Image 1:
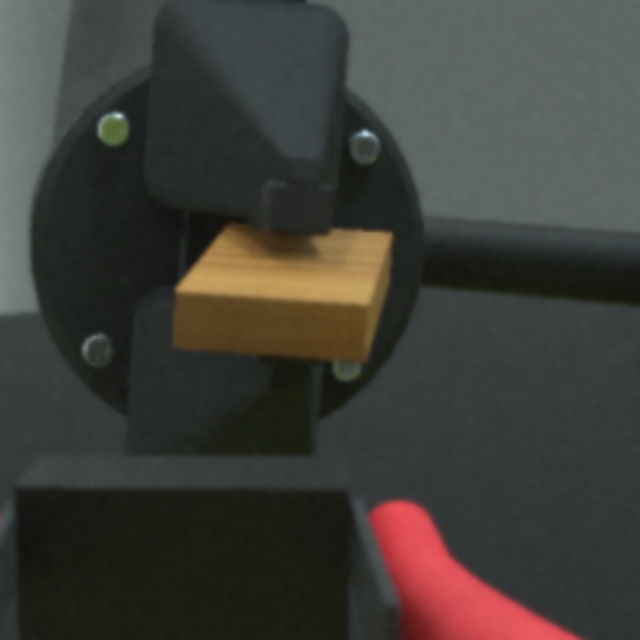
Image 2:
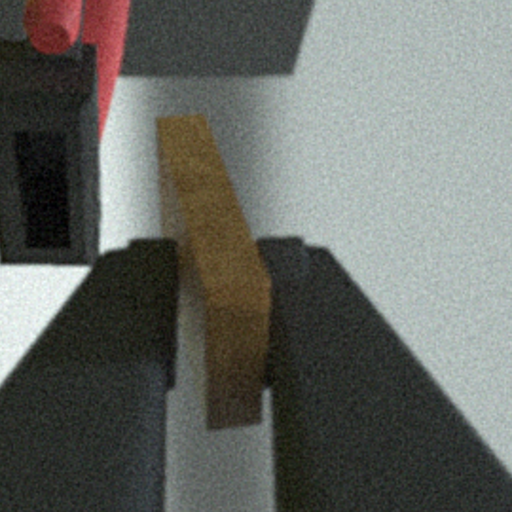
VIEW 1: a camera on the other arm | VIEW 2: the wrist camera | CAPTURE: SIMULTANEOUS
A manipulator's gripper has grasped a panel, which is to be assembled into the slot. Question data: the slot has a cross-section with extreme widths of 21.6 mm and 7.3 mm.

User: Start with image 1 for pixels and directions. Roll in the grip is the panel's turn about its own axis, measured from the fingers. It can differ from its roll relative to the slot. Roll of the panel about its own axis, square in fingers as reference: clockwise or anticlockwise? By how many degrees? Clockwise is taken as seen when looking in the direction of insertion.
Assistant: Clockwise, 1 deg
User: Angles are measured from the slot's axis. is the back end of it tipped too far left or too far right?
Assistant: right
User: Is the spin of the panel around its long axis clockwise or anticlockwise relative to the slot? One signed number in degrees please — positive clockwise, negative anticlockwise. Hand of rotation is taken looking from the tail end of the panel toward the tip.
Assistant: -3
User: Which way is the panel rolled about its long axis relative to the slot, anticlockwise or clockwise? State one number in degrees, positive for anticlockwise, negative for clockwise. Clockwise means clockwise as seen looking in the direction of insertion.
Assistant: 3
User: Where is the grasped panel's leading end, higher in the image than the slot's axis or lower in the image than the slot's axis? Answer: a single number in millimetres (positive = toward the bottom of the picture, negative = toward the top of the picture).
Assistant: -20.2
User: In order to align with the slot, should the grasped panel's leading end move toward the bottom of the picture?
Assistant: Yes
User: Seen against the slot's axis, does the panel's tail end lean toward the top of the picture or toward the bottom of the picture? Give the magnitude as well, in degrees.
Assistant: Up, 7 deg
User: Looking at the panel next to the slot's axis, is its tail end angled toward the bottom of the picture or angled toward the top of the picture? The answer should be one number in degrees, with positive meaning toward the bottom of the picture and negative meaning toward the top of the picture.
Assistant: -7
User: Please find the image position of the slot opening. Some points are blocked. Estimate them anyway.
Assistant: (194, 523)
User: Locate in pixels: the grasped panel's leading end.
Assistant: (269, 326)
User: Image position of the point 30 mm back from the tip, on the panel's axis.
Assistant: (302, 266)
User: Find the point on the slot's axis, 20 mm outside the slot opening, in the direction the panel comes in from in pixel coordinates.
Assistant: (207, 480)
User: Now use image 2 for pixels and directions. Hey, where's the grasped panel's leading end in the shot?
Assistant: (181, 183)
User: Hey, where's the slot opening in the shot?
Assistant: (43, 193)
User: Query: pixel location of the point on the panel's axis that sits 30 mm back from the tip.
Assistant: (222, 315)
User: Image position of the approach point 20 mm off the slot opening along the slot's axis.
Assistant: (32, 283)
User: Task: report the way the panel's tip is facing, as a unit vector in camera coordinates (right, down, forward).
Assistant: [-0.21, -0.62, 0.75]
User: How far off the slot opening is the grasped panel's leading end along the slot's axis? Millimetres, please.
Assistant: 7.6 mm
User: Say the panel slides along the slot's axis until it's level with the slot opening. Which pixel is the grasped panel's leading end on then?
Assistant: (180, 153)
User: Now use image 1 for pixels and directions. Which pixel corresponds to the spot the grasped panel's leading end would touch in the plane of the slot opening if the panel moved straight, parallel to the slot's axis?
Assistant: (267, 336)
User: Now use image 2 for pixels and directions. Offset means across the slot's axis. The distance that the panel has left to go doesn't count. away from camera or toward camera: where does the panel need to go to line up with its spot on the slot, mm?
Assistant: away from camera, 8.9 mm
